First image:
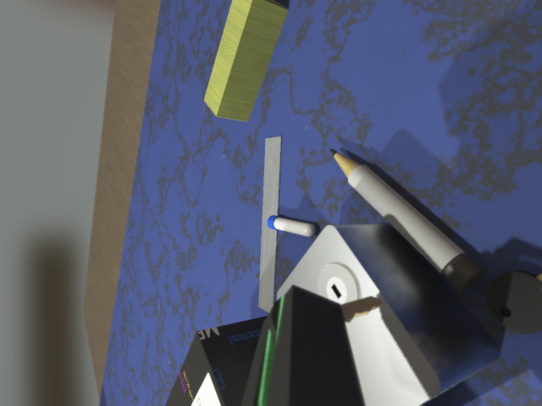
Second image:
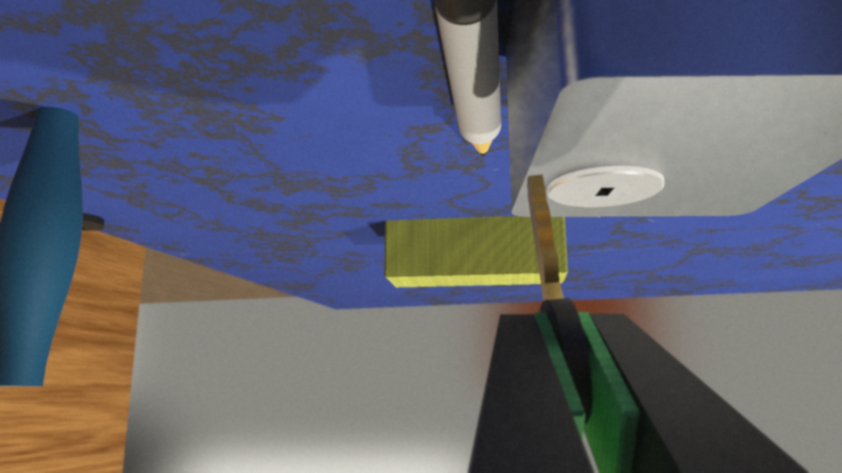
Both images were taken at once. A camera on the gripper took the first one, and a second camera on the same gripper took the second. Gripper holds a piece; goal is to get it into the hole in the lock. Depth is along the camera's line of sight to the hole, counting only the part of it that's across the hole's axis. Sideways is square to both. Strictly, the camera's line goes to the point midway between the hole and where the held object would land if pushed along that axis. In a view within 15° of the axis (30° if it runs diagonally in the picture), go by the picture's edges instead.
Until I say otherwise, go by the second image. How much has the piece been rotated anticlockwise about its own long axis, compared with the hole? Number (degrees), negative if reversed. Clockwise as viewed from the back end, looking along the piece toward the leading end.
-1
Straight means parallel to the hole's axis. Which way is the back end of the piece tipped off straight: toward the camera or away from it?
The back end is tipped away from the camera.
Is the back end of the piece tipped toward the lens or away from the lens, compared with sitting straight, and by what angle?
Away from the lens, 2°
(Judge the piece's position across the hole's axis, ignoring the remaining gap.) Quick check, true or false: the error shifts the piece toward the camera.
True
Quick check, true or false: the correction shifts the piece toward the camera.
False
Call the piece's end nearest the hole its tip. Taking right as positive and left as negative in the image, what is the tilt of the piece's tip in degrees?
-6°
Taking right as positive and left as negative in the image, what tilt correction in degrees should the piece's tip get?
6°
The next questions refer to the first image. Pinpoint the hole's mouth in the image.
[336, 291]
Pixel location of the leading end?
[379, 303]
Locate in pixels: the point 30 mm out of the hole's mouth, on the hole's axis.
[281, 302]
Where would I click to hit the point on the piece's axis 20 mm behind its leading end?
[339, 315]
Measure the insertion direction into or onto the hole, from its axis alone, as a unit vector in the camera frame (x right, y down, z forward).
[0.81, 0.00, 0.58]
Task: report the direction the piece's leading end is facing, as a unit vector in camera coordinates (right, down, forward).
[0.85, -0.07, 0.51]
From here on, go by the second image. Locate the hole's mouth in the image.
[604, 191]
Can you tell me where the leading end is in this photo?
[534, 176]
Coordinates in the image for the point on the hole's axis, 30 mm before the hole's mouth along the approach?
[614, 330]
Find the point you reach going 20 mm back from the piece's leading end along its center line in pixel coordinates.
[550, 278]
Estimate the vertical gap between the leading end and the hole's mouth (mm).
2.2
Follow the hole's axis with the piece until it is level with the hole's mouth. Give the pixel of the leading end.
[534, 165]
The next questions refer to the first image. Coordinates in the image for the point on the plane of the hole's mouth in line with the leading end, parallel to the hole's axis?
[383, 302]
